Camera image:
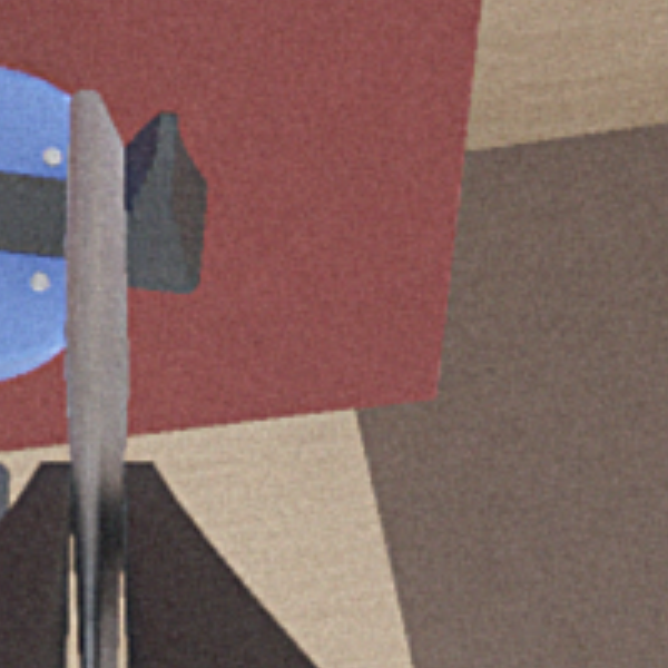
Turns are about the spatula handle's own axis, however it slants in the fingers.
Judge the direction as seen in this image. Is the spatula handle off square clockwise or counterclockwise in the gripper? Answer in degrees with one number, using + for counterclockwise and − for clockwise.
21

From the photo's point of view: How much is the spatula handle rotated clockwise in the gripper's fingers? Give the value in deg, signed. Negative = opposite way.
-21
